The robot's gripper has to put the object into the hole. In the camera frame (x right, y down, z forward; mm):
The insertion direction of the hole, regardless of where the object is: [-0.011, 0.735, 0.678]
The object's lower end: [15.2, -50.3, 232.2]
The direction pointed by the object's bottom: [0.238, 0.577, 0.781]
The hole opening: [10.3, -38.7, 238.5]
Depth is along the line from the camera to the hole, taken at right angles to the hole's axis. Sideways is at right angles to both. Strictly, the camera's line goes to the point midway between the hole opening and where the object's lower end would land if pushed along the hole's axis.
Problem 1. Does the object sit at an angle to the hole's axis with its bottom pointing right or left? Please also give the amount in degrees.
14 degrees right
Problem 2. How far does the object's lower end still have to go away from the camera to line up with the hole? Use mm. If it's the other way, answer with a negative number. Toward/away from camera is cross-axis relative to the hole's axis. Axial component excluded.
-3.6
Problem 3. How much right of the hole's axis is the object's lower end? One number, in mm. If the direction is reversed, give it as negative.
4.4
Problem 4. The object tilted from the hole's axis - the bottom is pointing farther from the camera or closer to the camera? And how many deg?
12 degrees farther
